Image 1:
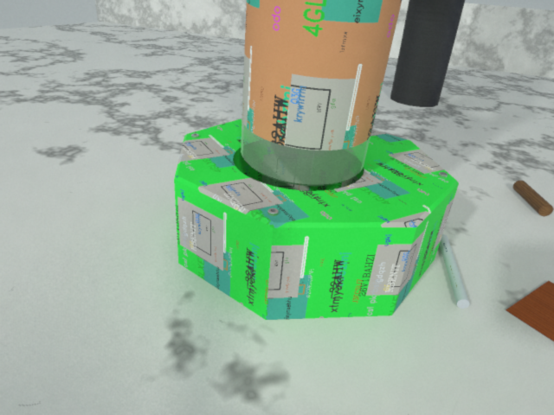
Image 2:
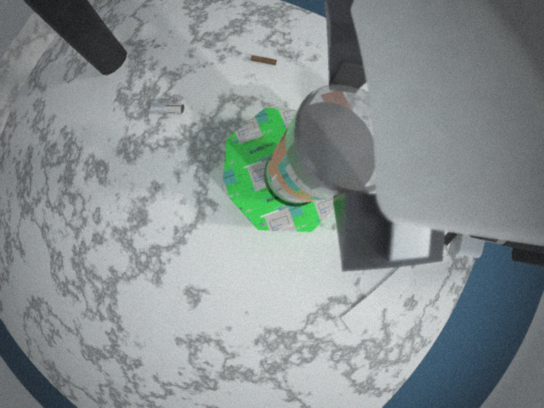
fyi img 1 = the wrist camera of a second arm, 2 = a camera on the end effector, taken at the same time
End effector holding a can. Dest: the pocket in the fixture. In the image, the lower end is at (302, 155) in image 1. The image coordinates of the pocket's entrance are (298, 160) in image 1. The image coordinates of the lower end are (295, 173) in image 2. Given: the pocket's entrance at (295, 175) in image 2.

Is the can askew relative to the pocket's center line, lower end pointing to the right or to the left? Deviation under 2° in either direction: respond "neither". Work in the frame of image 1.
neither

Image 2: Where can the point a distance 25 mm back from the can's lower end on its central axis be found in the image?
(302, 169)

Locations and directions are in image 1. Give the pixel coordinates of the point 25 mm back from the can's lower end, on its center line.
(308, 108)

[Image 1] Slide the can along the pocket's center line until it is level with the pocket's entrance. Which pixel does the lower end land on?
(301, 160)

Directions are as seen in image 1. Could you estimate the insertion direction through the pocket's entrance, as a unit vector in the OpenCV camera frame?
[-0.07, 0.88, 0.47]

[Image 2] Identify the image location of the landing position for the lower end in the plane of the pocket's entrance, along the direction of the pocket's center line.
(295, 173)

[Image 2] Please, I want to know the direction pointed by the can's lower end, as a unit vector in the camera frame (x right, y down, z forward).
[-0.14, 0.03, 0.99]

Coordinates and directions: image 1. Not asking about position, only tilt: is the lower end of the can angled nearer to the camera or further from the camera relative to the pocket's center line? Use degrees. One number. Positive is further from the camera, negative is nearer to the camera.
5

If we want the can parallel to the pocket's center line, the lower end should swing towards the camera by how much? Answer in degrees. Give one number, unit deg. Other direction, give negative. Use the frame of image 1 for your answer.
5

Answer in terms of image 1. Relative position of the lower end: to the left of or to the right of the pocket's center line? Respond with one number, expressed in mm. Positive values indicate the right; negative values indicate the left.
1.5

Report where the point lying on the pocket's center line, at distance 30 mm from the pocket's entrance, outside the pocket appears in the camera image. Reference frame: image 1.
(304, 102)
